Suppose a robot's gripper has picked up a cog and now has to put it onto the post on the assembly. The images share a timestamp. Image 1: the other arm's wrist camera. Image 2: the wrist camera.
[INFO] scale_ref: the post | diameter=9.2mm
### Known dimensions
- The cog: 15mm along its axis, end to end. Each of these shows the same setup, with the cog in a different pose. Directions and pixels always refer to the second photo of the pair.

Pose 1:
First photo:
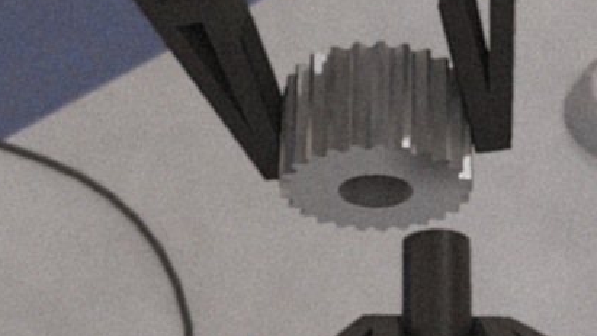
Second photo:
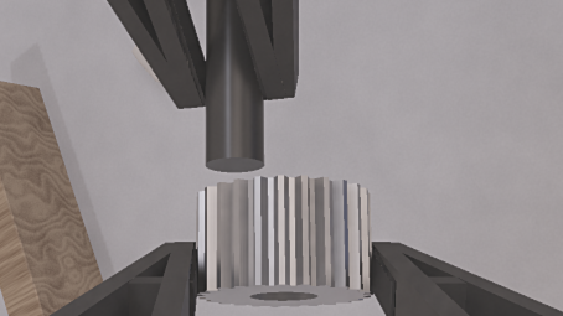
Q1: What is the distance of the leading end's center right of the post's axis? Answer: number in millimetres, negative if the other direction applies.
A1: +7.2

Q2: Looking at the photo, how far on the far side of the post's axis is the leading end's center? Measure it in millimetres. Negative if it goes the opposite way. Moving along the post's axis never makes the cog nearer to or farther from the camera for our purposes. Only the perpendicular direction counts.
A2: -4.7

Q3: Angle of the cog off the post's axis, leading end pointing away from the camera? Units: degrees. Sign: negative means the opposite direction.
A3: 0
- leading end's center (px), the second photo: [282, 196]
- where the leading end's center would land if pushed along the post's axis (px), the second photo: [282, 156]

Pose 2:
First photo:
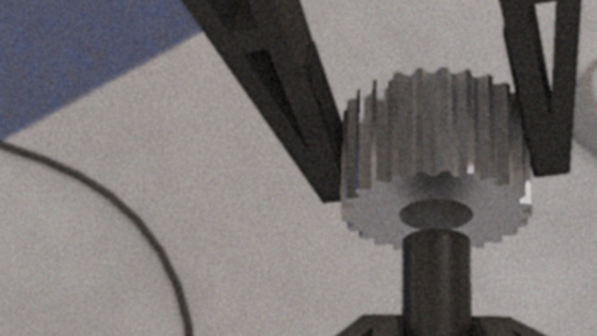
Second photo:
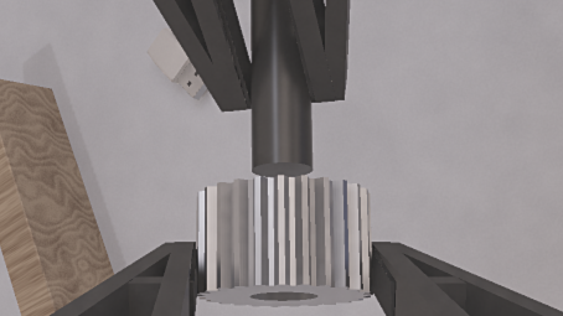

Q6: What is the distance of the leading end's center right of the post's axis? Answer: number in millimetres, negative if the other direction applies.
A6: 0.0

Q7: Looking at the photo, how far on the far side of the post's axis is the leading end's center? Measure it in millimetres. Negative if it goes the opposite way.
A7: 0.0

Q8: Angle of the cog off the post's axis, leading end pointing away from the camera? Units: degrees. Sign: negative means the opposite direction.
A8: 0
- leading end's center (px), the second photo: [282, 196]
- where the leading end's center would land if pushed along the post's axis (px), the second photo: [282, 170]

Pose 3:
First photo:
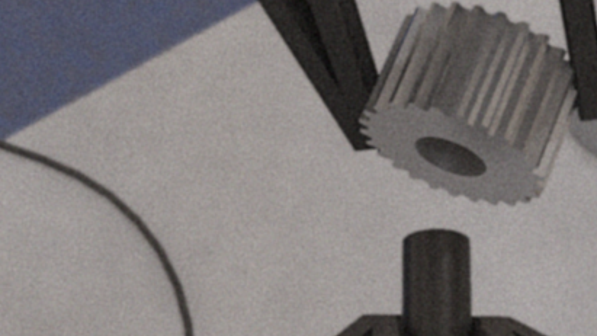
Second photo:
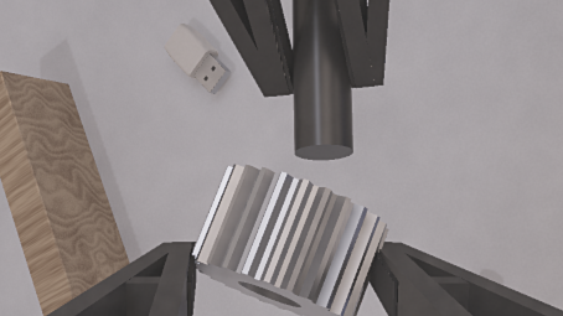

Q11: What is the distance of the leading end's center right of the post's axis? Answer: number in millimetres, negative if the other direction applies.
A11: -2.8

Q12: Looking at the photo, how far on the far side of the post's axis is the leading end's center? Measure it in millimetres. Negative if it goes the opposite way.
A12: -6.4
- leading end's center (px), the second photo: [305, 201]
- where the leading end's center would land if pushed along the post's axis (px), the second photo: [304, 141]

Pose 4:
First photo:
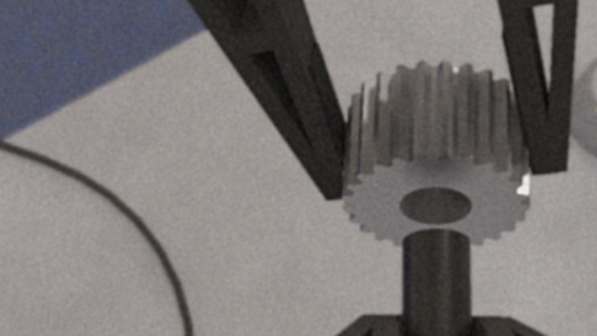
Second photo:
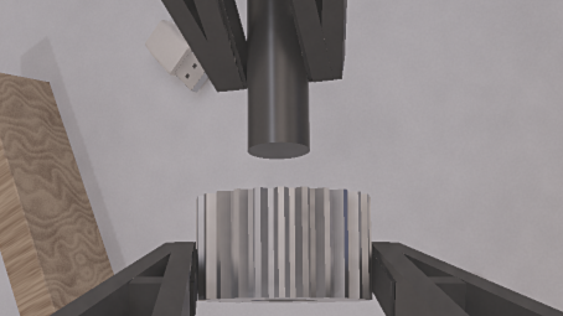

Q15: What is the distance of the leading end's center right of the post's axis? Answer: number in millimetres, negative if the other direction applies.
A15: +0.5

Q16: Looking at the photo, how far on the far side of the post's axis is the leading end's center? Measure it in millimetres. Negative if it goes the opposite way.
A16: +2.6

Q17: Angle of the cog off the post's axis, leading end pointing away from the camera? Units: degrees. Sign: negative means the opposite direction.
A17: -5
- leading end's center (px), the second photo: [282, 198]
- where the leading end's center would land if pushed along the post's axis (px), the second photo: [282, 155]

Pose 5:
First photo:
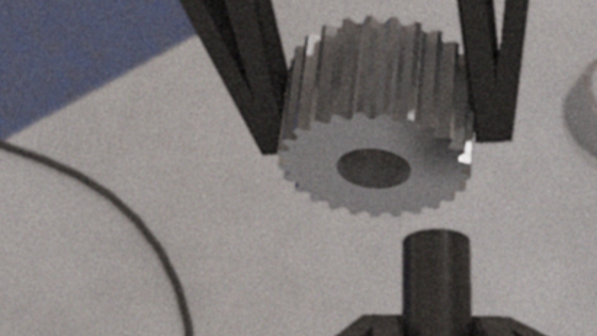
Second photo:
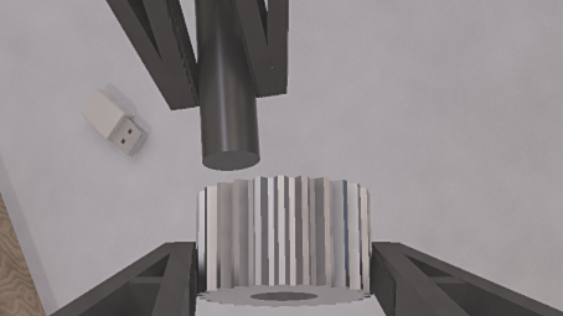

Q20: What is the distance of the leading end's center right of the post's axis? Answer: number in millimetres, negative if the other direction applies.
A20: +7.5

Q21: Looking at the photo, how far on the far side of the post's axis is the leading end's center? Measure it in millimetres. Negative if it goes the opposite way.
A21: -6.1

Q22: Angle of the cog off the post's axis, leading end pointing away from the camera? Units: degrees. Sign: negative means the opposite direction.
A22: -5
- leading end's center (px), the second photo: [282, 196]
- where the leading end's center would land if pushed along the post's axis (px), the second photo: [278, 143]

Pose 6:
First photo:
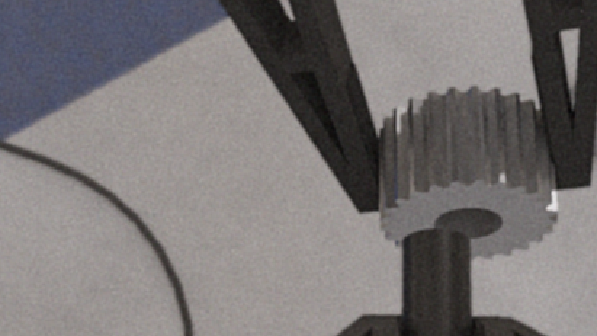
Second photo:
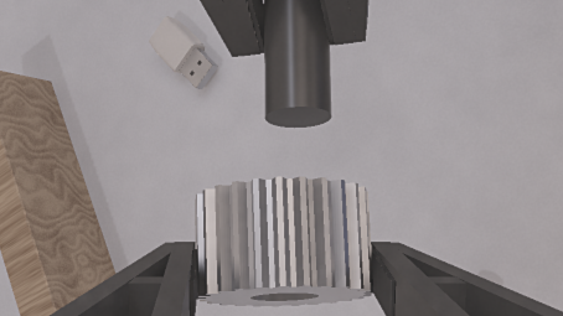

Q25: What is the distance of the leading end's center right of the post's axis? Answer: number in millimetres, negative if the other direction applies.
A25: -2.7

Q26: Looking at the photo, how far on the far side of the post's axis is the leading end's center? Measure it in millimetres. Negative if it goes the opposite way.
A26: +12.3

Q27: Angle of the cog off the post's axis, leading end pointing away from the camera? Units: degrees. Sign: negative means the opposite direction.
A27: -2
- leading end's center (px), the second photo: [280, 196]
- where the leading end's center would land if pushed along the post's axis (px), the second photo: [280, 144]
